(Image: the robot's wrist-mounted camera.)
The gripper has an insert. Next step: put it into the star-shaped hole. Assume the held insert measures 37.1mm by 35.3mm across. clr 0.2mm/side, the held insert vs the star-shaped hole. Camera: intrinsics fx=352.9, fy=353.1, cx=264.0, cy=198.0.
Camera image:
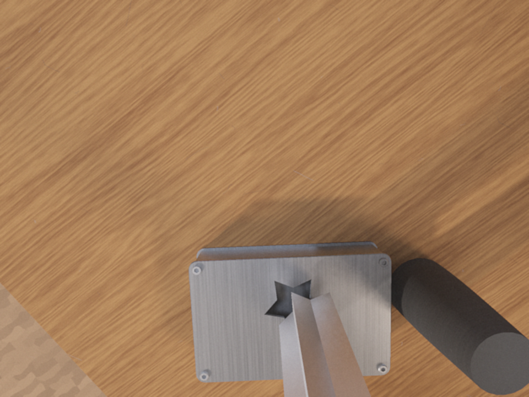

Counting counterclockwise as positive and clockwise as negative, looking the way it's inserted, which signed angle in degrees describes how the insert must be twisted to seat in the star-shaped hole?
2°

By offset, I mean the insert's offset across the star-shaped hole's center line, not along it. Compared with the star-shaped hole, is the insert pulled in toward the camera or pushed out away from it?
Pushed out

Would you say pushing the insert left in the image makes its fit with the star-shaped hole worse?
No

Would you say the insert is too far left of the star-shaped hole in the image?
No

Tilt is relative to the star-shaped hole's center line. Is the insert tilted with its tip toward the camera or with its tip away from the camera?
It's tilted 3° with its tip toward the camera.

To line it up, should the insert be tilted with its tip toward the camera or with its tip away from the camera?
Tilt it 3° with its tip away from the camera.

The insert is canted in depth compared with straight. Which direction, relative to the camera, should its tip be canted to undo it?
Away from the camera
